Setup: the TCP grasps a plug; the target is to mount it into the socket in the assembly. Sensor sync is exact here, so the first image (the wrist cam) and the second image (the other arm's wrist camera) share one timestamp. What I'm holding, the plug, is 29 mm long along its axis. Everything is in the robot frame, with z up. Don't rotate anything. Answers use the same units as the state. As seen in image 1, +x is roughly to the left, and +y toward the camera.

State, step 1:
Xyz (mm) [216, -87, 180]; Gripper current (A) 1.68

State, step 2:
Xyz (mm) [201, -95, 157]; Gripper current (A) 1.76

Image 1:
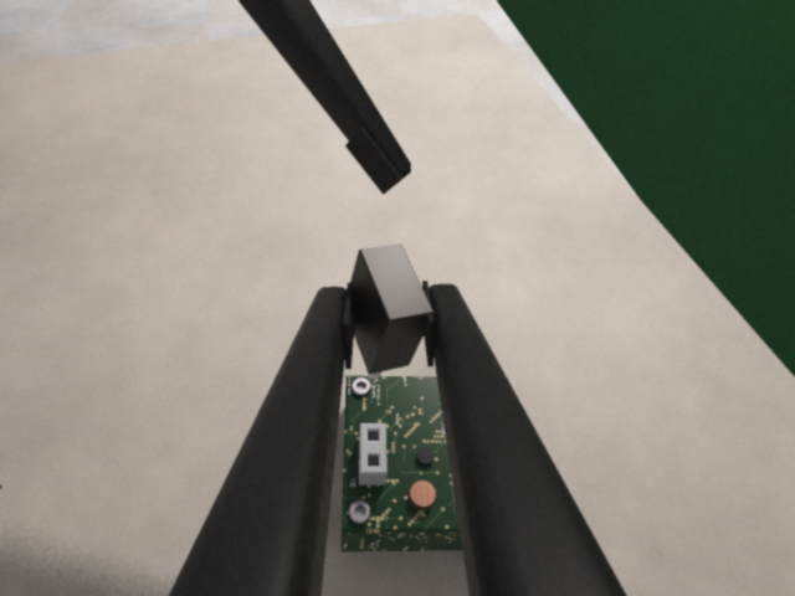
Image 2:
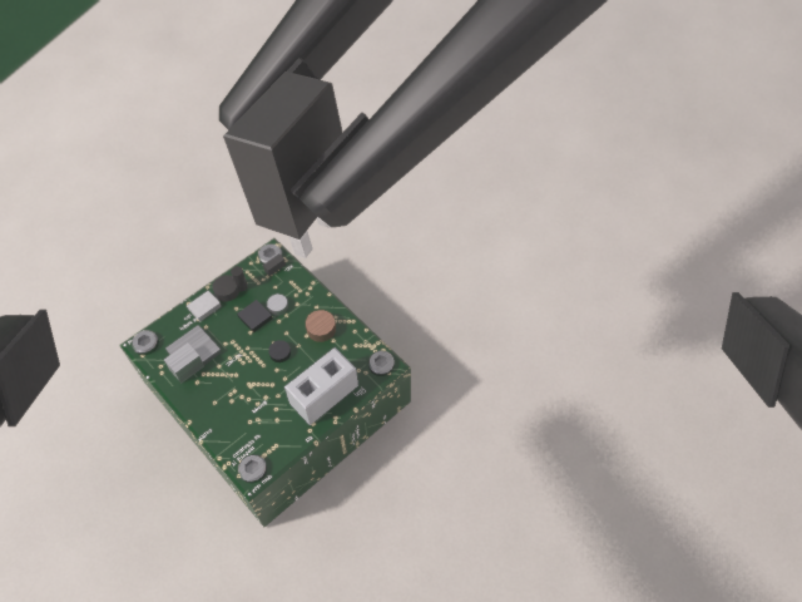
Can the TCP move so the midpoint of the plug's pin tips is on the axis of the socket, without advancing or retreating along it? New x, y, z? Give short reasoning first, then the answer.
Now at [201, -95, 157]
Move by [-4, -3, 0]
x: 201 - 4 = 197
y: -95 - 3 = -98
z: 157 + 0 = 157
=> [197, -98, 157]

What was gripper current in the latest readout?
1.76 A

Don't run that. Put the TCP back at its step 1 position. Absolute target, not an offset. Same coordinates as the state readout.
[216, -87, 180]

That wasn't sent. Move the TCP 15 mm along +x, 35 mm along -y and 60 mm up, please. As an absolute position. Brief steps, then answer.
Now at [201, -95, 157]
Move by [15, -35, 60]
x: 201 + 15 = 216
y: -95 - 35 = -130
z: 157 + 60 = 217
=> [216, -130, 217]
